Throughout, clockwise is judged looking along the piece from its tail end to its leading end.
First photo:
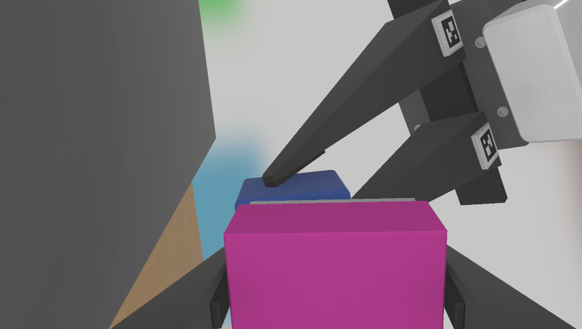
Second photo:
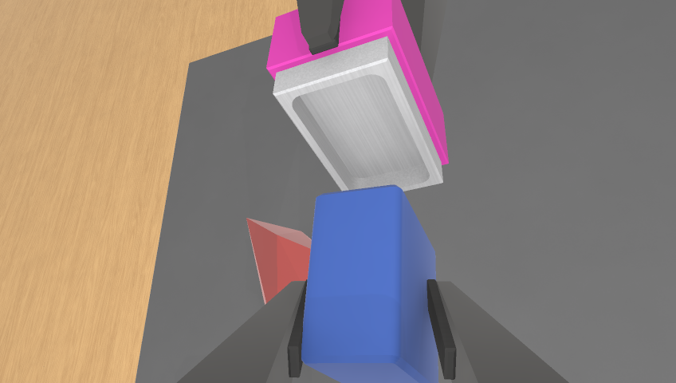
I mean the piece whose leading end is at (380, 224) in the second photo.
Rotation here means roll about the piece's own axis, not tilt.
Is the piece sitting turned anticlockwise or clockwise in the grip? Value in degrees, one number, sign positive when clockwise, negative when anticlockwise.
-18

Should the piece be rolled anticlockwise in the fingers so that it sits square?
No

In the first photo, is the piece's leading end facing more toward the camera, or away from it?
Toward

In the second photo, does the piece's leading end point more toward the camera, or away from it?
Away
